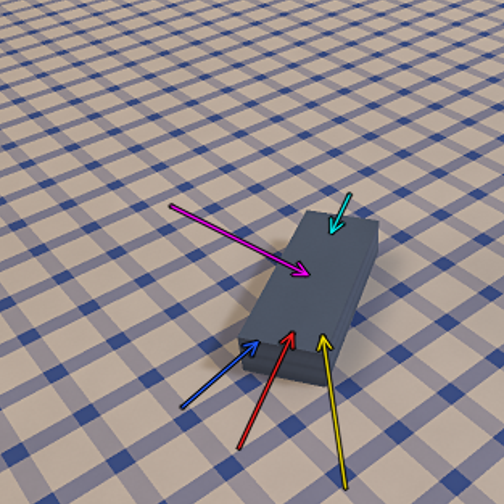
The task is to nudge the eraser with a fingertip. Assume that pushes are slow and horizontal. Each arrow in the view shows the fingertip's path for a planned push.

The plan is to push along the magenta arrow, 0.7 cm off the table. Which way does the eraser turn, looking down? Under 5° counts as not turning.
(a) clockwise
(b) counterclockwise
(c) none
a
